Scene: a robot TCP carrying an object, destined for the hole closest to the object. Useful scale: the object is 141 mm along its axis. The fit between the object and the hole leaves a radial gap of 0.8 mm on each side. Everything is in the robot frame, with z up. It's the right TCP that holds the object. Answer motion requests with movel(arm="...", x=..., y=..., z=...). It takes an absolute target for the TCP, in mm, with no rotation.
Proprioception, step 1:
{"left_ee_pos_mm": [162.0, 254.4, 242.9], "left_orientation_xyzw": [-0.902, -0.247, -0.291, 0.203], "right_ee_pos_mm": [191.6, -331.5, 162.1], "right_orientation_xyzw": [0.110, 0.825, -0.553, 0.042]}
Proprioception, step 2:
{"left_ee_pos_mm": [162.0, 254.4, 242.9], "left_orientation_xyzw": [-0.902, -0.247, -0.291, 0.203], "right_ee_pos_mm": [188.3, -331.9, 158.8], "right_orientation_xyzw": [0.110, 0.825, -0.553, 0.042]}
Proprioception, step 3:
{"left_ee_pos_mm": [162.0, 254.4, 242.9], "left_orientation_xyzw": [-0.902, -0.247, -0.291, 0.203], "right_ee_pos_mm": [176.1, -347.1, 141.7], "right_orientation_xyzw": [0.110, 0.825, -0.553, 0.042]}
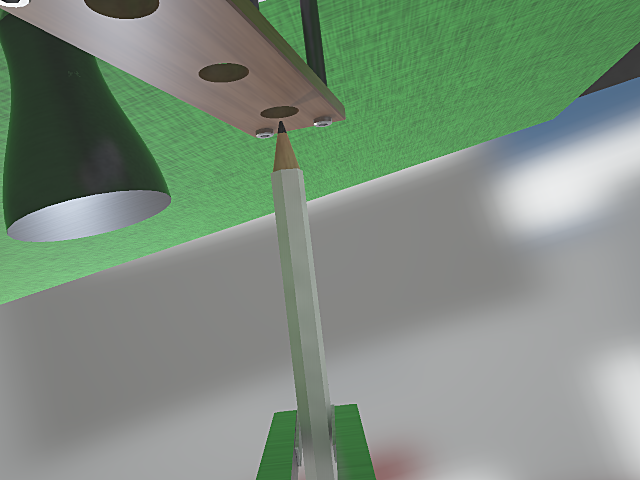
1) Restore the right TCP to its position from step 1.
movel(arm="right", x=191.6, y=-331.5, z=162.1)
